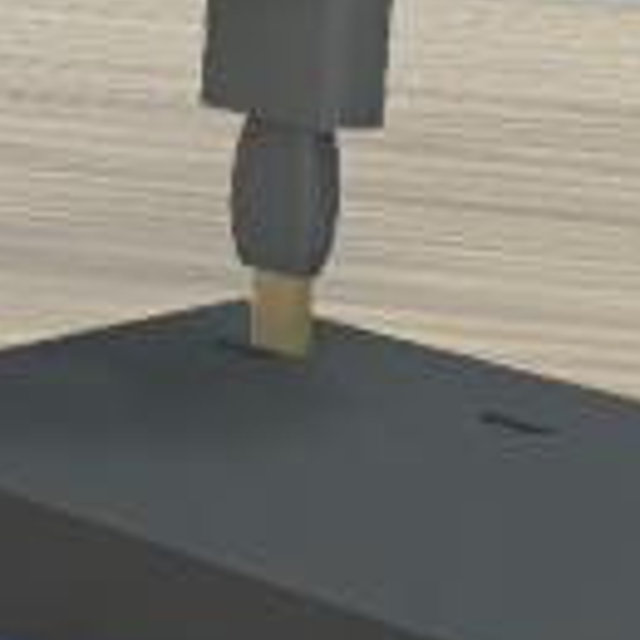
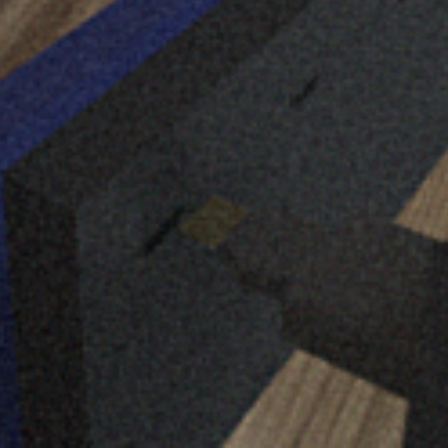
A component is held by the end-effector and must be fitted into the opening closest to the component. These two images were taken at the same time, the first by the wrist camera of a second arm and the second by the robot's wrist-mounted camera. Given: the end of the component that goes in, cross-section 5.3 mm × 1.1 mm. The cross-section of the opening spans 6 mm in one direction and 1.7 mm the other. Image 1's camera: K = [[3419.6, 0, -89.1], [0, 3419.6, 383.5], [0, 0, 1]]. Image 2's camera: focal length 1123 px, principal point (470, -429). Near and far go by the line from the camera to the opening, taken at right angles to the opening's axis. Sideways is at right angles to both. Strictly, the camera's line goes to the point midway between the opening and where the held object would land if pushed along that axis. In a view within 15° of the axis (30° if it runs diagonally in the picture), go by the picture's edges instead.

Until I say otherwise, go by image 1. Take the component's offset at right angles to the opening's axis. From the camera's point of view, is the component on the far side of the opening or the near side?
The near side
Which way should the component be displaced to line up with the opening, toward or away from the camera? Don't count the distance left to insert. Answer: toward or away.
away
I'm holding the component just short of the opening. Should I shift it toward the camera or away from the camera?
I should shift it away from the camera.
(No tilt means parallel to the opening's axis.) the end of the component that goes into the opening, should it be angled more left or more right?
right
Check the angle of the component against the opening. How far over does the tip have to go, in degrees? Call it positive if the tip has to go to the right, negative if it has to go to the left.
+2°
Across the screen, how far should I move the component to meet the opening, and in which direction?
2.2 mm to the left
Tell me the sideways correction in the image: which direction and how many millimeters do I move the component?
Left, 2.2 mm
